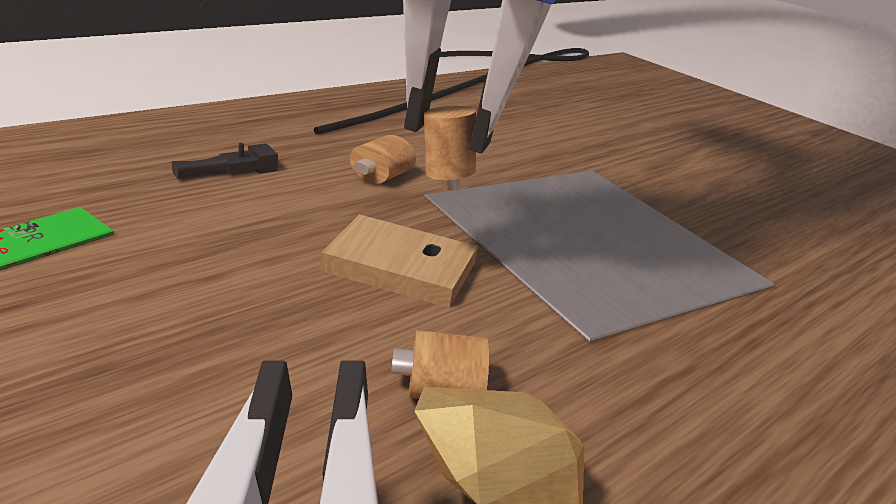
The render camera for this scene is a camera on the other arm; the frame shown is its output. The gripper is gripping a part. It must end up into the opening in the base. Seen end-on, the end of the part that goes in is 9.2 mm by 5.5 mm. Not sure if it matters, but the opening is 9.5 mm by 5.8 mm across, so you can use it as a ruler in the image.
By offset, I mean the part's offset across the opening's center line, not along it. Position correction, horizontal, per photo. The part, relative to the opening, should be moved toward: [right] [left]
Left

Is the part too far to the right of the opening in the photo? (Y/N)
Y

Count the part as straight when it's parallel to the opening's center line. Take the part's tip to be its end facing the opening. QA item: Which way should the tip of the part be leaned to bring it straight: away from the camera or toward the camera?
The tip should be leaned 8° away from the camera.

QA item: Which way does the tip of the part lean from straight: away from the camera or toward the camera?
The tip leans 8° toward the camera.

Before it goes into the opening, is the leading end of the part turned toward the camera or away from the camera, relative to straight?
toward

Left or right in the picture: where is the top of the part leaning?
Left

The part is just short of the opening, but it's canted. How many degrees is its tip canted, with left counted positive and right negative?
-9°

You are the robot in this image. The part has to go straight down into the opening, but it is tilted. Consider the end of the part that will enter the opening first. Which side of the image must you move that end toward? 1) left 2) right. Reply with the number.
1
